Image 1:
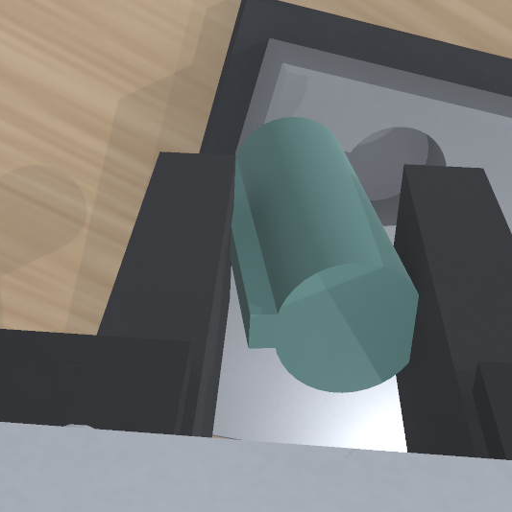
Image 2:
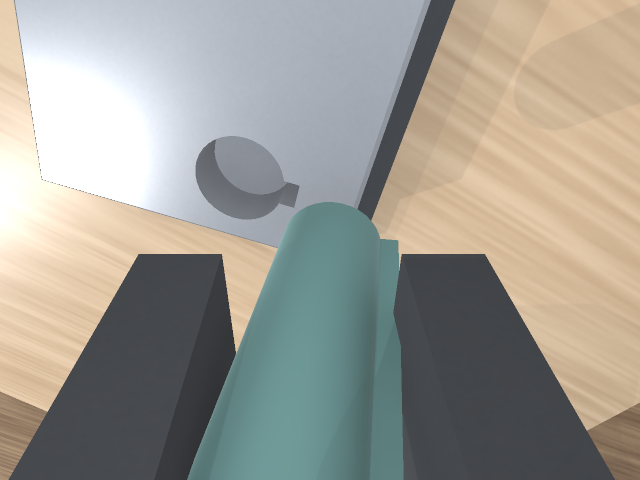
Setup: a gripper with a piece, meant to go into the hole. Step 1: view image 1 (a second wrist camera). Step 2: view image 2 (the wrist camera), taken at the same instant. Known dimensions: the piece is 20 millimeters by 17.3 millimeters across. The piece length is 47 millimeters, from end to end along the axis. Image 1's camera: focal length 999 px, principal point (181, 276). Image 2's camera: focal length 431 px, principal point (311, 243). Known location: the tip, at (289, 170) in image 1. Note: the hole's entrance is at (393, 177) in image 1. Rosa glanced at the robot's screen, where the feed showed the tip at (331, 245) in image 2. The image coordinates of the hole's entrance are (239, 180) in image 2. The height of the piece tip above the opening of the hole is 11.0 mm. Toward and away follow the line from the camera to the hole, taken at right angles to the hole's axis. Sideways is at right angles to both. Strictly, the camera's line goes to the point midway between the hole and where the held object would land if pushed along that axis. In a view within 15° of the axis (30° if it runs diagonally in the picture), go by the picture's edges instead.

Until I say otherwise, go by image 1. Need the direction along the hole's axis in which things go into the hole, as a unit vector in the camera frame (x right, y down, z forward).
[-0.05, -0.46, 0.88]

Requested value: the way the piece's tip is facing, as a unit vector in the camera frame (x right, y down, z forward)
[-0.05, -0.48, 0.88]

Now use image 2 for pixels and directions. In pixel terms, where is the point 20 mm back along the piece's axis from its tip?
(314, 324)

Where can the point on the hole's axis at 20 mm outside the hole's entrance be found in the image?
(201, 235)

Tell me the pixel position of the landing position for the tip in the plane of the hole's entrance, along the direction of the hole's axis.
(338, 214)

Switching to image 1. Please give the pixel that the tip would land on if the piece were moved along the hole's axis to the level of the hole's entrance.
(279, 145)

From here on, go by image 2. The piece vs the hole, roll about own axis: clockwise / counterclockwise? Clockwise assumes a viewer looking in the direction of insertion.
counterclockwise

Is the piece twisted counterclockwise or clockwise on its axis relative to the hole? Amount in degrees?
13° counterclockwise

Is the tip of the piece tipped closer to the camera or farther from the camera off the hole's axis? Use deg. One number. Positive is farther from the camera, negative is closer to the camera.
+1

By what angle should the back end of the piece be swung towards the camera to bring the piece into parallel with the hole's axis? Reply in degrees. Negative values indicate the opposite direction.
-1

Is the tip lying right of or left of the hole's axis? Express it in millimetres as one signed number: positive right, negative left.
+20.4

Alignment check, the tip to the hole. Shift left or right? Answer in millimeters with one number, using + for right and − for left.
-20.4

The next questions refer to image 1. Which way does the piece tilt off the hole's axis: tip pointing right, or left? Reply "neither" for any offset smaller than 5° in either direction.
neither
